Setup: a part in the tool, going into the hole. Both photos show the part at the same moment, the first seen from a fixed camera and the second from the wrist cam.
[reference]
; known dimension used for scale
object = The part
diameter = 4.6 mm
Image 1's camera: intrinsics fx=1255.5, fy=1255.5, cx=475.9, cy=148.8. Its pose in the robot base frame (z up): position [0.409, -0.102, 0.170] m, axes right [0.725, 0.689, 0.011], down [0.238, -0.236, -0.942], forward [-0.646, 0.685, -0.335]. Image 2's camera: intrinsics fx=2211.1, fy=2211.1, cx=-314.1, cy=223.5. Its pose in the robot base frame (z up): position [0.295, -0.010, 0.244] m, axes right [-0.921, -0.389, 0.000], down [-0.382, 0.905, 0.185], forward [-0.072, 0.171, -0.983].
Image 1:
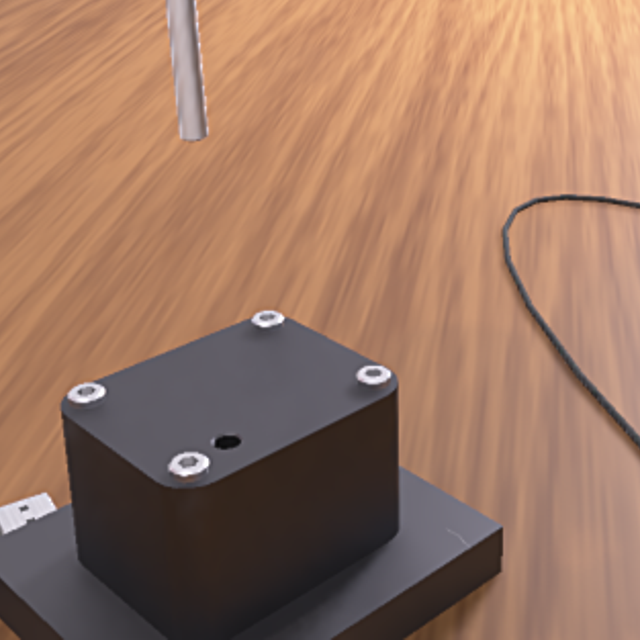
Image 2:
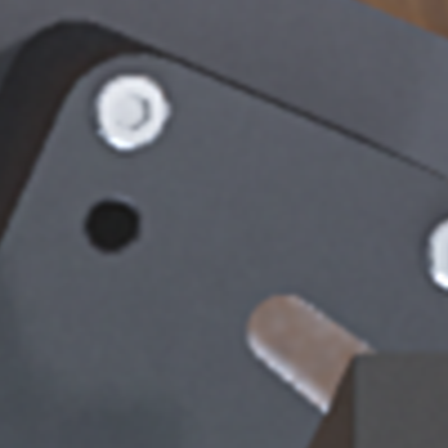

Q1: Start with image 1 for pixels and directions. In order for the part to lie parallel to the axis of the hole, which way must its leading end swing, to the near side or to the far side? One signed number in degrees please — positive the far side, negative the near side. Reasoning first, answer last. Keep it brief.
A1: Leading end at (194, 138)
20 mm back along its center line: (182, 15)
If it were straight, that would be at (186, 16)
The difference has a component of 0.6 px to the far side
At about 1.49 px/mm, that's 0.6 / 1.49 = 0.4 mm
Its tail end leans asin(0.4 / 20) = 1° that way, so its leading end points to the near side
Final answer: 1
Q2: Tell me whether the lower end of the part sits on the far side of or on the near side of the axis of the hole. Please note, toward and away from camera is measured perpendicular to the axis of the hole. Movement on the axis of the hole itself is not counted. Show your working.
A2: Image 1: leading end at (194, 138), hole at (227, 440)
Image 2: leading end at (280, 327), hole at (113, 225)
Let g be the gap along the axis, d the offset away from image 1's camera, and s the offset to the right in image 1
s ≈ -2.1 mm
In image 1 it looks 47.7 mm out along the axis: 0.85 g + 0.53 d = 47.7
In image 2 it looks 12.3 mm out along the axis: 0.26 g + 0.94 d - 0.21 s = 12.3
Solving: g = 58.3 mm, d = -3.5 mm
Final answer: Near side
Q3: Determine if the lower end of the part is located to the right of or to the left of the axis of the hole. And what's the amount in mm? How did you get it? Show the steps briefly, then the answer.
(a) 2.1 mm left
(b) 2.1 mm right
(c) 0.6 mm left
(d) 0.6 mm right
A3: Leading end at (194, 138), hole at (227, 440)
Gap along the axis ≈ 58.8 mm
Pushed straight in, it lands at (216, 453)
Its miss has a component of 12.0 px left
Scale that way ≈ 5.77 px/mm
Offset = 12.0 / 5.77 = 2.1 mm
Final answer: a
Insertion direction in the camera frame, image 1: [-0.01, 0.94, 0.34]
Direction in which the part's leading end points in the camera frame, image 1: [0.02, 0.95, 0.32]
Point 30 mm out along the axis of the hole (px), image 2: (185, 296)
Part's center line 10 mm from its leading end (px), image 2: (329, 365)
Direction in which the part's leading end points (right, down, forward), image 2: [-0.04, -0.19, 0.98]
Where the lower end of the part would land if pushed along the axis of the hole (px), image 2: (110, 178)
